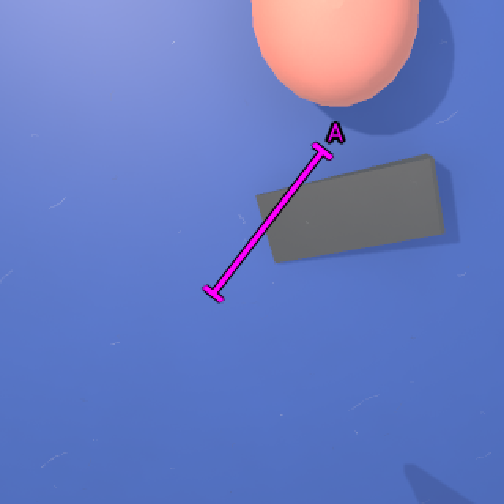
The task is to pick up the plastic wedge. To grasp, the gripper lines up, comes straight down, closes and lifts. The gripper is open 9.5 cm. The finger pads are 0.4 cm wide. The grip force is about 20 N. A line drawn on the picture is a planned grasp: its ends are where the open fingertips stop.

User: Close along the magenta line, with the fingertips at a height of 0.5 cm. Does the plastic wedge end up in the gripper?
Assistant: No
